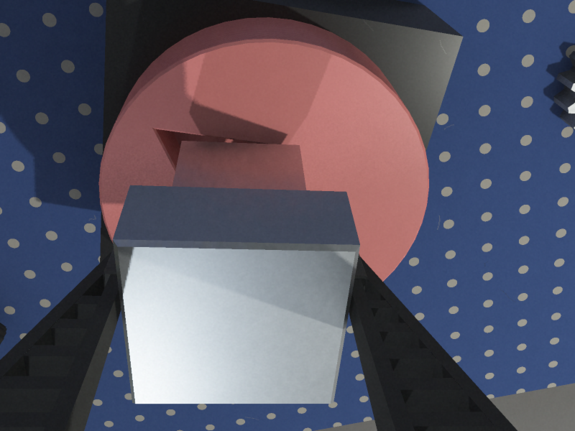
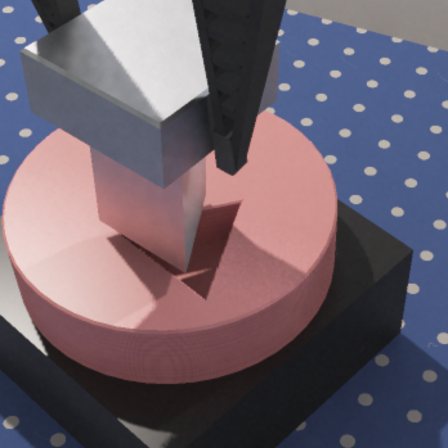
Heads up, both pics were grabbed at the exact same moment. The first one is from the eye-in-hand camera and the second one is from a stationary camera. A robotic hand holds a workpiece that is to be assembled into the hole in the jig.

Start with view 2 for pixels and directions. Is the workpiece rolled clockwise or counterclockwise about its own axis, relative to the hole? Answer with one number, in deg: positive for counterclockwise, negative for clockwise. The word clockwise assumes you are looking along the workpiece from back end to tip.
7
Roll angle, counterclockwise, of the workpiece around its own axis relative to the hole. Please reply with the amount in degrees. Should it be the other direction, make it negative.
7
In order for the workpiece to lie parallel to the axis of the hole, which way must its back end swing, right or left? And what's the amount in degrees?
3 degrees left
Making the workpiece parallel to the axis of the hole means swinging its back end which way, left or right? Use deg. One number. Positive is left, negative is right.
3
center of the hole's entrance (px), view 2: [186, 241]
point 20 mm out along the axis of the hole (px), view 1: [217, 204]
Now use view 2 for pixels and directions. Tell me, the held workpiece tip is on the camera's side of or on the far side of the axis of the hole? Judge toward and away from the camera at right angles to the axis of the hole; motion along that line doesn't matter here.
far side
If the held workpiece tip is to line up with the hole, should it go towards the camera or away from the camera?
towards
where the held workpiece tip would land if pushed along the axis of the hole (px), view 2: [164, 236]
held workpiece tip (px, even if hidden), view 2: [164, 230]
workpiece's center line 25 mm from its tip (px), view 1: [239, 213]
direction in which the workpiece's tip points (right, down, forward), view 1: [-0.05, -0.56, 0.83]
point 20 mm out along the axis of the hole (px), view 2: [182, 198]
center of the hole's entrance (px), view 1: [219, 173]
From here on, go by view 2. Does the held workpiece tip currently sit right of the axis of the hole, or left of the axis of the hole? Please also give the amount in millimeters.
6.8 mm left
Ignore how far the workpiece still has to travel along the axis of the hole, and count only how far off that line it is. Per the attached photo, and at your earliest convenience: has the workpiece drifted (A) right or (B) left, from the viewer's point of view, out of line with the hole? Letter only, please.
B
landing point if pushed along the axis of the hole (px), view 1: [240, 166]
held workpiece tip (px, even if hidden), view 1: [240, 170]
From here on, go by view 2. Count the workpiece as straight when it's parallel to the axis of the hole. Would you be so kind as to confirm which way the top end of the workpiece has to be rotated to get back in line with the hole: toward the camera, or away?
Toward
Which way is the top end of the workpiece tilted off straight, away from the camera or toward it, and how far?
Away from the camera, 2 degrees
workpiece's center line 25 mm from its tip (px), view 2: [160, 173]
